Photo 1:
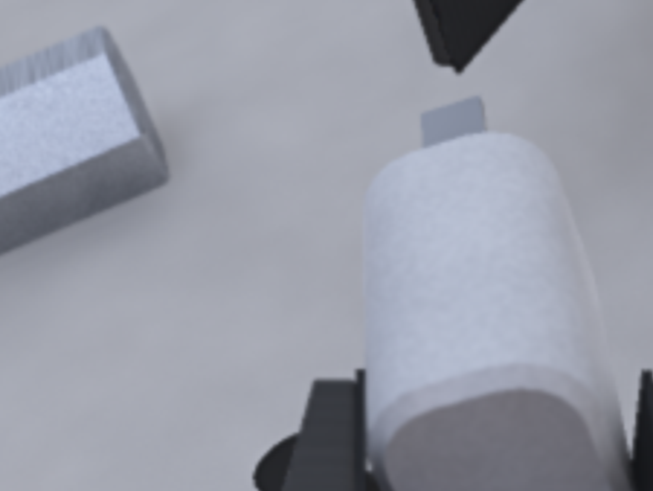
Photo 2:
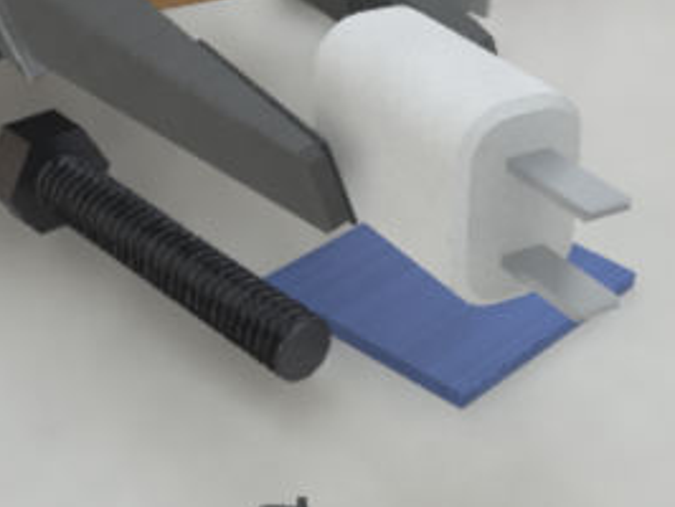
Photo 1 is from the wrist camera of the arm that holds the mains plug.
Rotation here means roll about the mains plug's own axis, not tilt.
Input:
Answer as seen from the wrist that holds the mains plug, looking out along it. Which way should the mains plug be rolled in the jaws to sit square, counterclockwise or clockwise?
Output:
Clockwise
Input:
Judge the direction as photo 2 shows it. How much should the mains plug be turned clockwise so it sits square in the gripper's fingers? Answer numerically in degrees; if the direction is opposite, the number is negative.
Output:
-19.8
